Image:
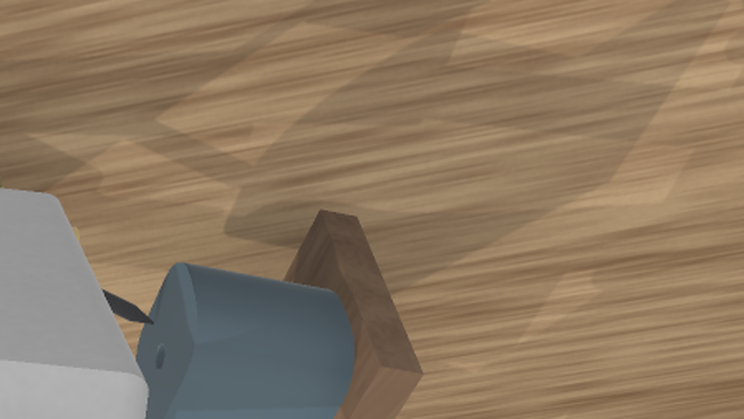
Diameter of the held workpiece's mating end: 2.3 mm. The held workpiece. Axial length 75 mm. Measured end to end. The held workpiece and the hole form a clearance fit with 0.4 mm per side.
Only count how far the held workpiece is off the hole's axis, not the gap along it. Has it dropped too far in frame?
No

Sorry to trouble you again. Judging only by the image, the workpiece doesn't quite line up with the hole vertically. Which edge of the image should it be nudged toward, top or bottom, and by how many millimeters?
Bottom, 4.0 mm

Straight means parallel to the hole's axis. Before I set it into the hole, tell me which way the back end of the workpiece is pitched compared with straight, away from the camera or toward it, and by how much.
Toward the camera by 11°

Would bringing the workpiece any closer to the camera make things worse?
No

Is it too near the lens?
No

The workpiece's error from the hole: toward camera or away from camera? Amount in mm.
Away from camera, 3.8 mm.

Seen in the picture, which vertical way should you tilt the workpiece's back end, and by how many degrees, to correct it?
Down, 14°

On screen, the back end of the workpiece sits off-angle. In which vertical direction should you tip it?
Down

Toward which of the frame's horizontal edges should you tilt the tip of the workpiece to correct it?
Toward the top edge
